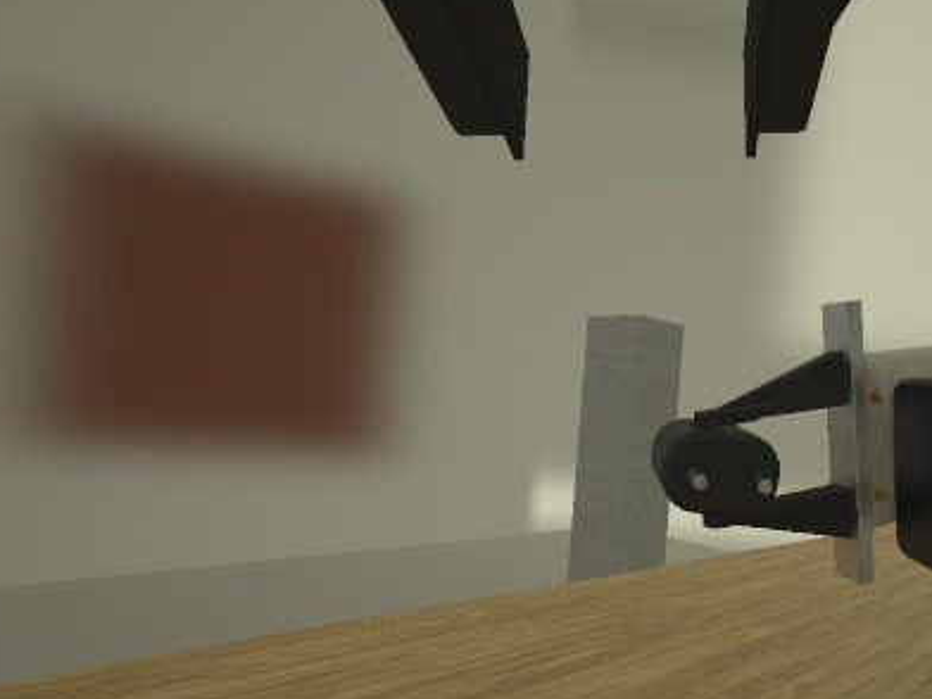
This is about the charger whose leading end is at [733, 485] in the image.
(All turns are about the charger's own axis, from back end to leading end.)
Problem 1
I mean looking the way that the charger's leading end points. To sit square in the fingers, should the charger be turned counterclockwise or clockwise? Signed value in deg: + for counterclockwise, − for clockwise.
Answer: -10
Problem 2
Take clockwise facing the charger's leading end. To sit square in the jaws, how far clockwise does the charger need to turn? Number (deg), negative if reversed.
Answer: -10
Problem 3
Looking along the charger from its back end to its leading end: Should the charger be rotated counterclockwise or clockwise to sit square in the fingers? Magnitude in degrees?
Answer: Clockwise, 10 degrees
